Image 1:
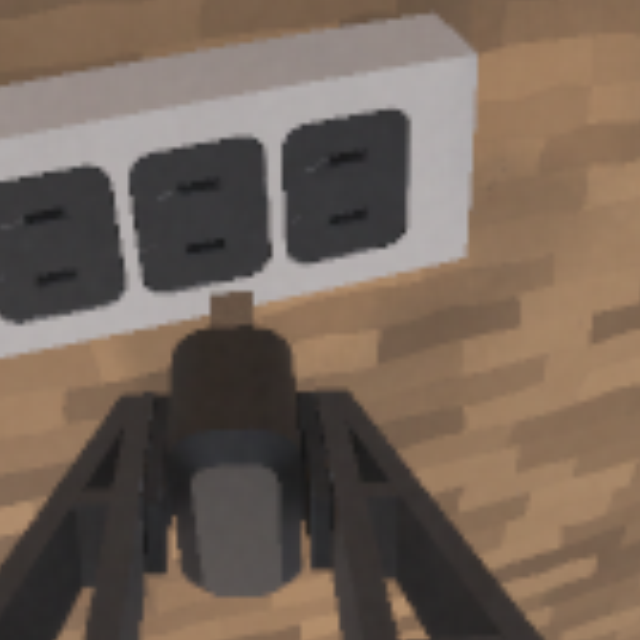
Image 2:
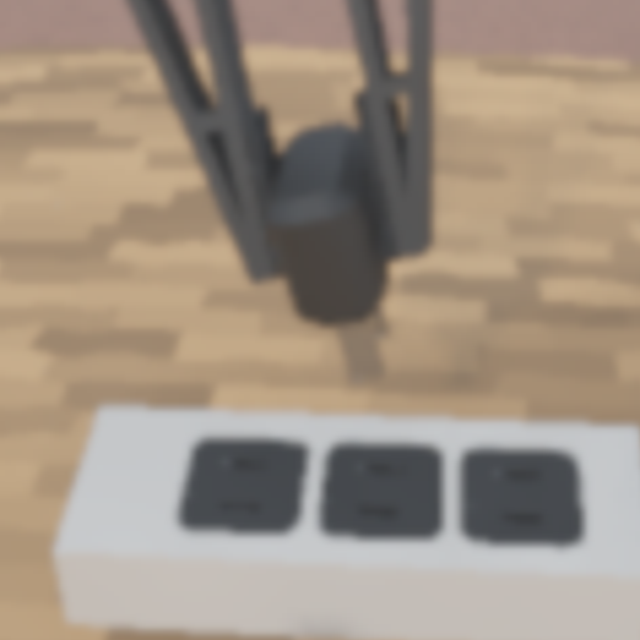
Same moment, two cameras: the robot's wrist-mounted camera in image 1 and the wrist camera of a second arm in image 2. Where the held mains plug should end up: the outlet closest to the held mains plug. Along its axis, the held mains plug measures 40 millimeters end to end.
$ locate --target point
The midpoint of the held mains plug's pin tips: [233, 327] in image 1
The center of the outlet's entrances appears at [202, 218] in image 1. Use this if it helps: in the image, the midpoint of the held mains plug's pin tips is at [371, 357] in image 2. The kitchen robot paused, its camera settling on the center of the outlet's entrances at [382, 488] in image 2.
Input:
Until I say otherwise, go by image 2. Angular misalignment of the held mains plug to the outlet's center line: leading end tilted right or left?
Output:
Right
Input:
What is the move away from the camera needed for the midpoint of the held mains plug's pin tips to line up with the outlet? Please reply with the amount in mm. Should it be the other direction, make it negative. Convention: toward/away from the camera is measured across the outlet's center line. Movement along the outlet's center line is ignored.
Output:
-0.1
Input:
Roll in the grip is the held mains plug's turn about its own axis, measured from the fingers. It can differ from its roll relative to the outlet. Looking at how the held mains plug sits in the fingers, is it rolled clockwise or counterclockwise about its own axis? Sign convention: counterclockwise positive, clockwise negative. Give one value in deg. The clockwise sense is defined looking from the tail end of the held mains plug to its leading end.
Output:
2
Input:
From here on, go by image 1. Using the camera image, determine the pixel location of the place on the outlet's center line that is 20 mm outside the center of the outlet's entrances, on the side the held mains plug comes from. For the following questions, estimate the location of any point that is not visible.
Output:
[231, 286]
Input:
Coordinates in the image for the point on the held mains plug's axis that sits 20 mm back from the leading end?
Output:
[236, 421]
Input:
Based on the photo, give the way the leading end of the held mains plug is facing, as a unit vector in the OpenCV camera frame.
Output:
[-0.03, -0.54, 0.84]
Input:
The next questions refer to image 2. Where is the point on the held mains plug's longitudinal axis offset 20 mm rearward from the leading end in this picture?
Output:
[343, 262]
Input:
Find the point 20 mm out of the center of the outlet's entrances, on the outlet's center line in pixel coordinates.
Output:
[383, 403]
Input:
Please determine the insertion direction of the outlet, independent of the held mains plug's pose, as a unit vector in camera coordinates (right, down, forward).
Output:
[0.03, 0.77, 0.64]
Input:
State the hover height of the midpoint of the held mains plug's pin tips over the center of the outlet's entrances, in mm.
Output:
29.9 mm
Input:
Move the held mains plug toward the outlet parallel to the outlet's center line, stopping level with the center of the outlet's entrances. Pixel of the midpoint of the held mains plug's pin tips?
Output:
[370, 488]
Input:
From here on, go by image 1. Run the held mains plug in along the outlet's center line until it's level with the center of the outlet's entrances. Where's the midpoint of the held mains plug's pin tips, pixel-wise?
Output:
[189, 220]
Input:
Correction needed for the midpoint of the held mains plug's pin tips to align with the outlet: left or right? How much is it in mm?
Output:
Right, 2.2 mm
